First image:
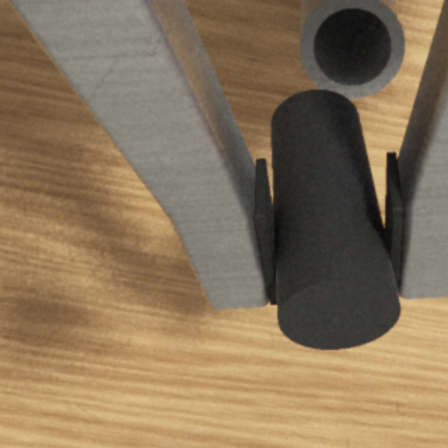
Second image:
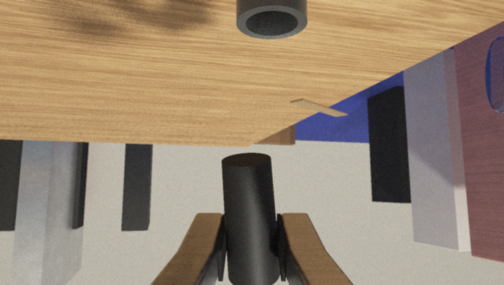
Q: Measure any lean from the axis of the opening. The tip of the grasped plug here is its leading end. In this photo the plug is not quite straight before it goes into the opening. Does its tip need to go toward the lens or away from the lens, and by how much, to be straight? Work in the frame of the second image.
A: Away from the lens, 21.4°

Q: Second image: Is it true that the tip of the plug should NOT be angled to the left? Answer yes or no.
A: yes

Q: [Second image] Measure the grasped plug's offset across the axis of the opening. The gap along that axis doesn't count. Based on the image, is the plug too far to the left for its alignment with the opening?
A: Yes
